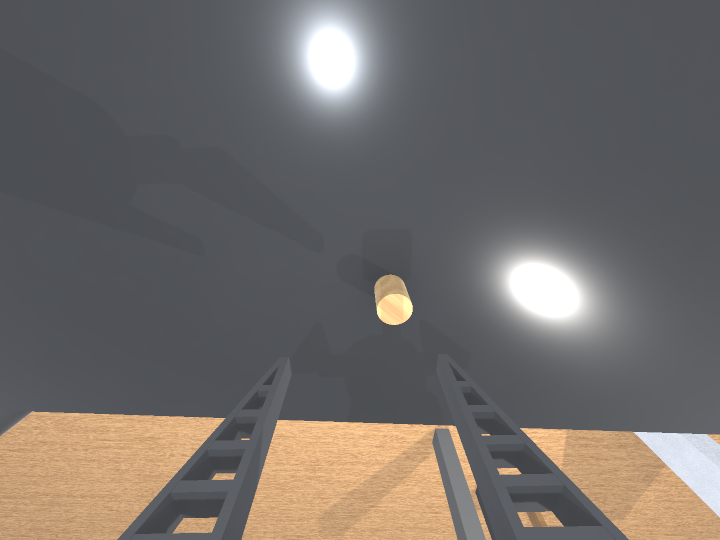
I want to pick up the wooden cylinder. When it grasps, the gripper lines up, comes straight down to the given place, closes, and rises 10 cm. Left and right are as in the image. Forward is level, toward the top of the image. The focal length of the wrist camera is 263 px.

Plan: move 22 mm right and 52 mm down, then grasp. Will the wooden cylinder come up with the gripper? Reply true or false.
true

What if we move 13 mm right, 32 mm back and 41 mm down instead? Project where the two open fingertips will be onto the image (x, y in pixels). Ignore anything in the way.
(325, 359) and (434, 357)

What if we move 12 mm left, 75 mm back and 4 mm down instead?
(284, 448) and (404, 446)

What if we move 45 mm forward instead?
(280, 292) and (447, 288)

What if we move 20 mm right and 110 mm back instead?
(334, 488) and (448, 486)

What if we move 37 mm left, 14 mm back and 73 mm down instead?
(268, 314) and (366, 312)

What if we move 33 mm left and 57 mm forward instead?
(205, 269) and (378, 265)

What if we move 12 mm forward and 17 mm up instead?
(278, 371) and (450, 367)
